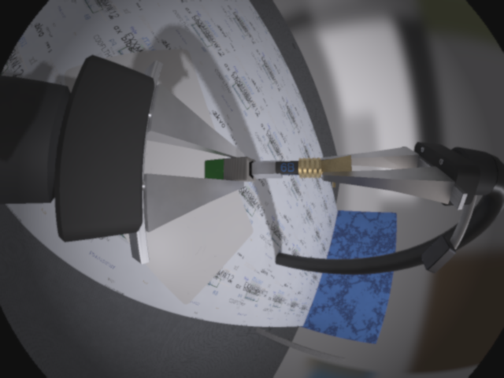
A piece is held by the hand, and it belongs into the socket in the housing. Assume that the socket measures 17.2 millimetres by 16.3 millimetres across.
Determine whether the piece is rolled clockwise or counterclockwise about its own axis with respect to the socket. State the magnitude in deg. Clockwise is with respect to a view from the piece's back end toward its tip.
0.0°
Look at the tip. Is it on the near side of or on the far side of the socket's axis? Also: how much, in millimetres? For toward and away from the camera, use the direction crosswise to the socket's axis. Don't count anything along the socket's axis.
Hard to tell from this view: probably between 2.0 mm to the near side and 9.0 mm to the far side. A closer look or another angle would help.
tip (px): (254, 169)
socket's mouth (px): (251, 169)
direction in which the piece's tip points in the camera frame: [-0.94, 0.00, 0.33]
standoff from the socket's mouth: 2.7 mm
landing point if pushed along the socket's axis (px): (251, 169)
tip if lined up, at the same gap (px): (254, 169)
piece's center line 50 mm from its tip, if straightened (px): (309, 167)
